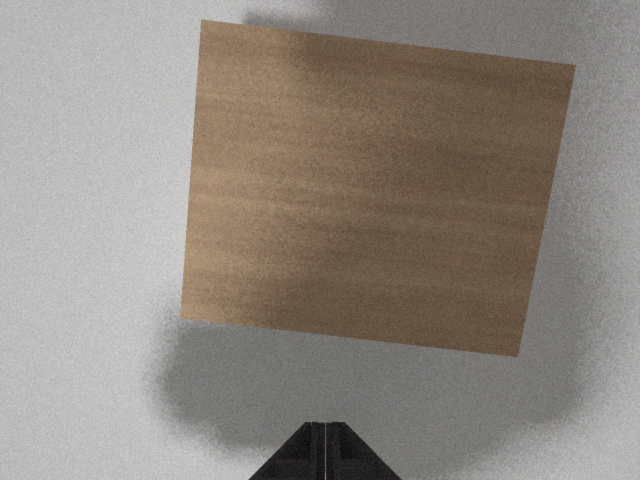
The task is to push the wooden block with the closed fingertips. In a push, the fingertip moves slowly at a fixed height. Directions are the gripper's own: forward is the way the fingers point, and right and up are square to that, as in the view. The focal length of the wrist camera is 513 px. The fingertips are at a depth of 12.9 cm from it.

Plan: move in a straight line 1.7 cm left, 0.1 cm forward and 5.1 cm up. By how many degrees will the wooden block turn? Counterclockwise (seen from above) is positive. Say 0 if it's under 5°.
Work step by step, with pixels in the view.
The push goes from [325, 450] to [254, 249].
In the view, it goes mostly up.
The center of mass is at [361, 189].
The push's line passes left of the center of mass.
Pushing up, left of the center of mass, turns it clockwise.
Answer: -19

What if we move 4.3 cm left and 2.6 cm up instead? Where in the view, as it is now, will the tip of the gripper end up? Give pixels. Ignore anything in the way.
[147, 350]
